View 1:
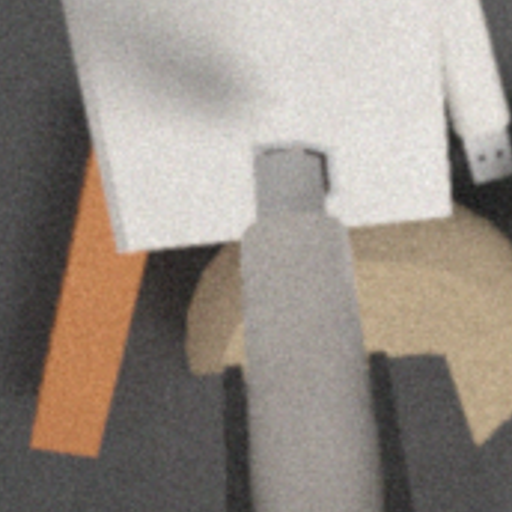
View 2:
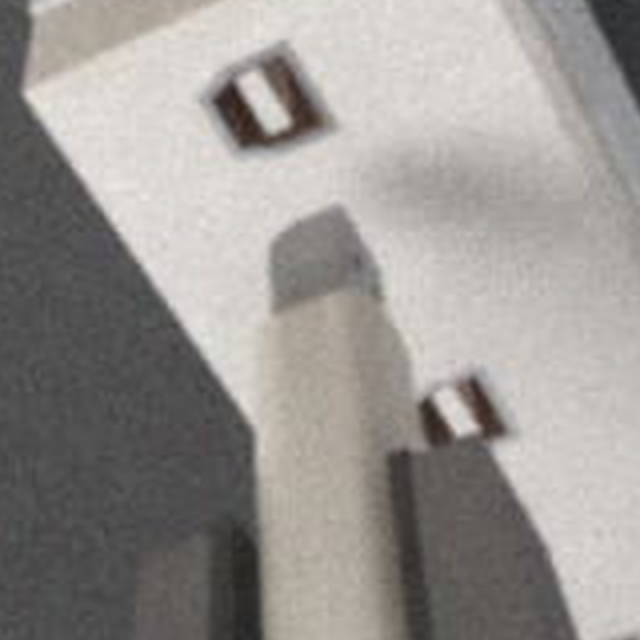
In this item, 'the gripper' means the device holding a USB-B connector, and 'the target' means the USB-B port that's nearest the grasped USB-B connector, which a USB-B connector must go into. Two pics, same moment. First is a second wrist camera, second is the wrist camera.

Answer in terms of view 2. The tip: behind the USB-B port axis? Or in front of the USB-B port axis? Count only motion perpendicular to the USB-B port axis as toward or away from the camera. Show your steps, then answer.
View 2: tip at (321, 251), USB-B port at (264, 107)
View 1: tip at (288, 179), USB-B port at (296, 175)
Let g be the gap along the axis, d the offset away from view 2's camera, and s the offset to the right in view 2
s ≈ 3.9 mm
In view 2 it looks 12.2 mm out along the axis: 0.54 g + 0.84 d - 0.02 s = 12.2
In view 1 it looks 0.3 mm out along the axis: 0.6 g - 0.74 d - 0.3 s = 0.3
Solving: g = 11.4 mm, d = 7.3 mm
So: Behind
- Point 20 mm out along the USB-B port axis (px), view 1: (308, 288)
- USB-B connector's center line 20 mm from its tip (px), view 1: (300, 303)
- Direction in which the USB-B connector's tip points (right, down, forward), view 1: [0.00, -0.47, 0.88]
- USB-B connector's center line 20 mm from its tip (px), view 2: (337, 419)
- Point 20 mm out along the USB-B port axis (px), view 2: (272, 248)
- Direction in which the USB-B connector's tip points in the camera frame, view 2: [0.00, -0.47, 0.88]
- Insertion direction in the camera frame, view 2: [0.00, -0.47, 0.88]
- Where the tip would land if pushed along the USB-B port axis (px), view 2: (313, 172)
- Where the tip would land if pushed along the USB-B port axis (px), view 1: (283, 120)
